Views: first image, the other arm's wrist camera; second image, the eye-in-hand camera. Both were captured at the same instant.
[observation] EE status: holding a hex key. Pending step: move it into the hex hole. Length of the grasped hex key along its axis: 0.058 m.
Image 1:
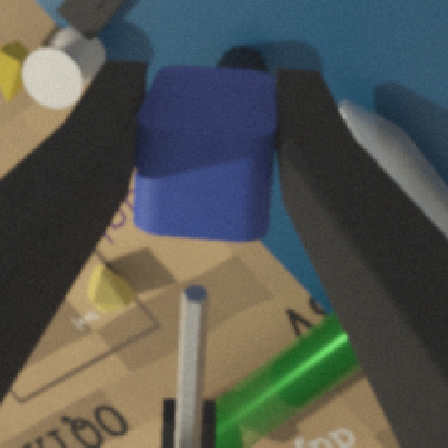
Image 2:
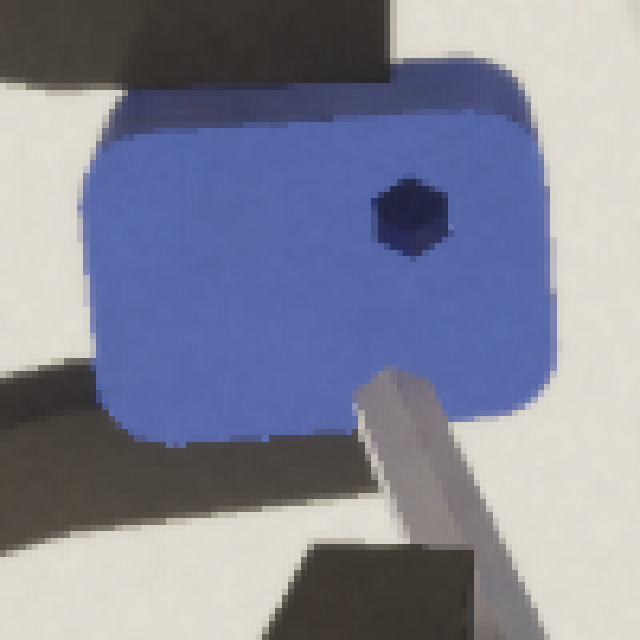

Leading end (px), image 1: (195, 292)
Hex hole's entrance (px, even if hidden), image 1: (229, 174)
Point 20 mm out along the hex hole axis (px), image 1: (223, 280)
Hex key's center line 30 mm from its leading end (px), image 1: (188, 424)
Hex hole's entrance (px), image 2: (411, 217)
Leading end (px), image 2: (393, 404)
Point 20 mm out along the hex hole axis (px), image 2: (416, 313)
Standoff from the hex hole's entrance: 21.6 mm
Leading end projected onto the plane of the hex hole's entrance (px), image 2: (390, 291)
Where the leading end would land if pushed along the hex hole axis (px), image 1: (201, 176)

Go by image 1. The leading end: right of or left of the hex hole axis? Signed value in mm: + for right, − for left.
-4.8

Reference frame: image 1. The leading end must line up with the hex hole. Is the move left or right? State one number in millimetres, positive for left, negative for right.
-4.8

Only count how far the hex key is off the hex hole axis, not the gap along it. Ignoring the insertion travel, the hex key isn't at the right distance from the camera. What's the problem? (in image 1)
It's too close to the camera.

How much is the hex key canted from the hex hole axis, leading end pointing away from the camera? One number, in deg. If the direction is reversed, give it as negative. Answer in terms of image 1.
-7

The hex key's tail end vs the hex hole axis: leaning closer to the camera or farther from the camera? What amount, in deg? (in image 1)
Farther, 7 degrees
